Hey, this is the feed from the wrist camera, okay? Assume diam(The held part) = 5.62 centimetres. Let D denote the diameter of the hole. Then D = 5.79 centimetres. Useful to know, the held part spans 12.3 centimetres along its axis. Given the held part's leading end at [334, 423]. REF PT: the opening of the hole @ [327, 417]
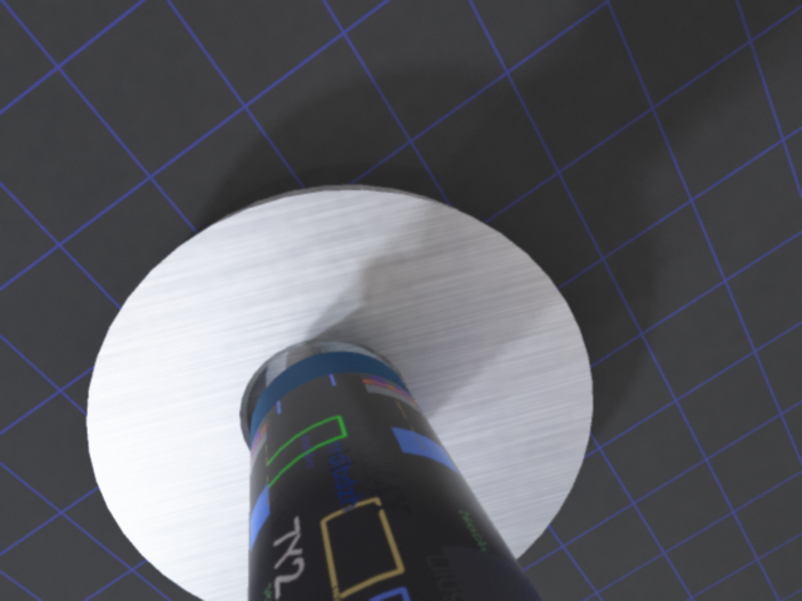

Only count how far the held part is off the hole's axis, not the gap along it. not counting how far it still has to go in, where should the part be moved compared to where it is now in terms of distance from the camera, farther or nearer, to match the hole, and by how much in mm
farther, 1 mm

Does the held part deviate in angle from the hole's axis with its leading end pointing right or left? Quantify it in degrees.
8° left
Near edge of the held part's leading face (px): [333, 354]
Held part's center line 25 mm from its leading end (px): [346, 466]
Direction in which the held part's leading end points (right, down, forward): [-0.25, -0.30, 0.92]
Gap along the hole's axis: 6 mm
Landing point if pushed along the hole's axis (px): [333, 414]
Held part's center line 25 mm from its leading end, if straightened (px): [334, 468]
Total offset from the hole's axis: 2 mm
